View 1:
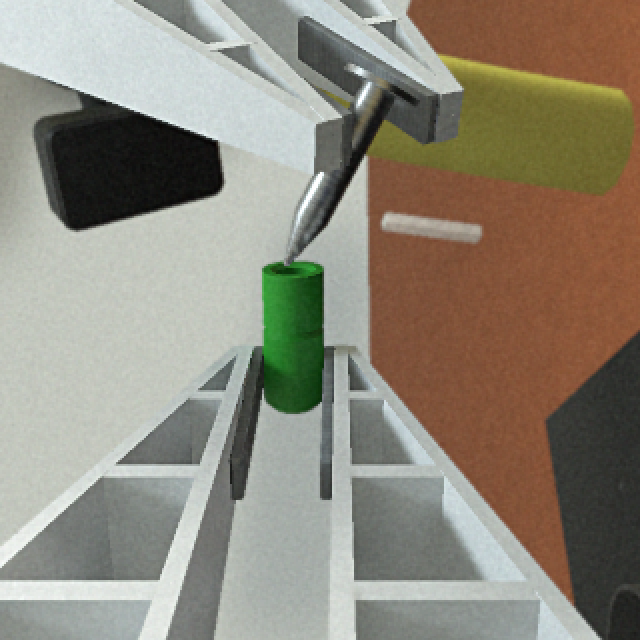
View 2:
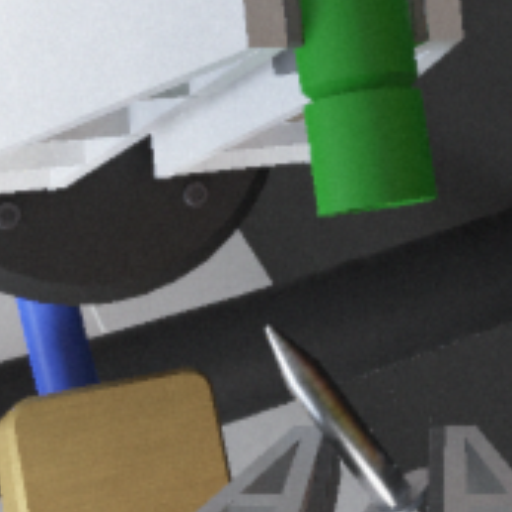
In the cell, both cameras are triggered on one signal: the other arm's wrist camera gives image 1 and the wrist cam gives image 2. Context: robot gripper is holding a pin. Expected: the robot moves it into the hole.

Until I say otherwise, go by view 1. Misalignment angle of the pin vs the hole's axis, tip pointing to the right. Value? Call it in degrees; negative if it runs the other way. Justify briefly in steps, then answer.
Tip at (285, 265)
20 mm back along its center line: (350, 144)
If it were straight, that would be at (283, 128)
The difference has a component of 66.6 px to the right
At about 7.02 px/mm, that's 66.6 / 7.02 = 9.5 mm
Its tail end leans asin(9.5 / 20) = 28° that way, so its tip points to the left
=> -28

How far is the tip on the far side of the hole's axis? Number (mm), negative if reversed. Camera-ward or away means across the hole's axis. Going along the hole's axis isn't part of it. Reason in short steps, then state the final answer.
View 1: tip at (285, 265), hole at (293, 268)
View 2: tip at (267, 325), hole at (378, 206)
Let g be the gap along the axis, d the offset away from view 1's camera, and s the offset to the right in view 1
s ≈ -1.2 mm
In view 1 it looks 0.6 mm out along the axis: 0.96 g + 0.28 d = 0.6
In view 2 it looks -16.6 mm across the axis (right is positive): 0.4 d + 0.91 s = -16.6
Solving: g = 11.9 mm, d = -38.8 mm
=> -38.8

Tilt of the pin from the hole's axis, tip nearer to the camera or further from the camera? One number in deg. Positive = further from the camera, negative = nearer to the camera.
-3
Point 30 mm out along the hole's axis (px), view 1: (291, 116)
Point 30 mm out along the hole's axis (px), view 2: (422, 503)
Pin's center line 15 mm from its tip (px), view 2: (334, 415)
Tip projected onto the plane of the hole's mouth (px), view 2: (254, 236)
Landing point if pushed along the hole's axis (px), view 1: (286, 340)

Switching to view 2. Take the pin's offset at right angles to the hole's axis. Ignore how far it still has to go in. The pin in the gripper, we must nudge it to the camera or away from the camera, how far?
To the camera, 35.6 mm.
